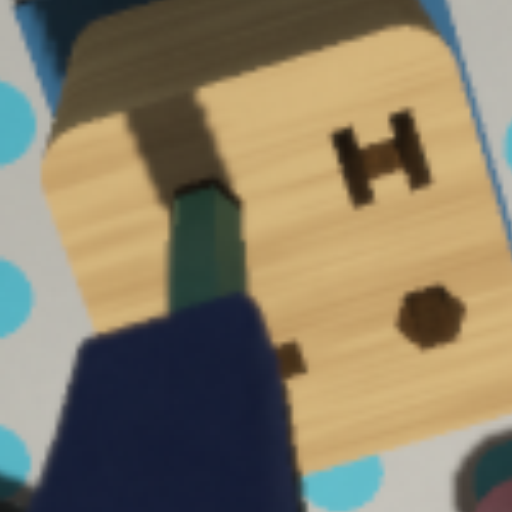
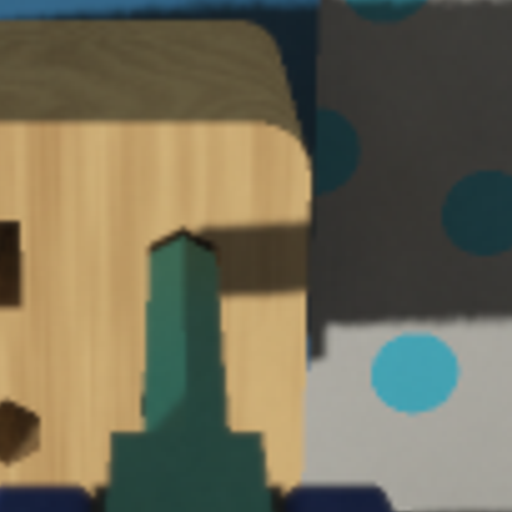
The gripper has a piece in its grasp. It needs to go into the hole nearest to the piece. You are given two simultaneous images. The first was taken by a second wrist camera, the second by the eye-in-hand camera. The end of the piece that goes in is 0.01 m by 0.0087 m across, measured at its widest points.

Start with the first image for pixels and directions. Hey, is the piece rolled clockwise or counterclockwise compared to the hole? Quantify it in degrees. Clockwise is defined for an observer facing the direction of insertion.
0°
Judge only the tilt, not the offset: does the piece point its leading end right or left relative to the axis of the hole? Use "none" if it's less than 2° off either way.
none
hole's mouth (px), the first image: x=206, y=213
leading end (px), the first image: x=204, y=222
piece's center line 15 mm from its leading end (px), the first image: x=206, y=265
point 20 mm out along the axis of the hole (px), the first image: x=207, y=269
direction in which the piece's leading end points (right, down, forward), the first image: [-0.02, -0.27, 0.96]
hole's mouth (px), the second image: x=182, y=265
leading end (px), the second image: x=182, y=273
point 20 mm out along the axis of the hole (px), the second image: x=183, y=324
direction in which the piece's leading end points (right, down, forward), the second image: [0.00, -0.30, 0.95]
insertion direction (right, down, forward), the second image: [0.00, -0.30, 0.95]
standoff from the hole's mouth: 4 mm
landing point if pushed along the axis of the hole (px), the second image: x=182, y=263
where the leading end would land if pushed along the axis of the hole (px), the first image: x=204, y=213
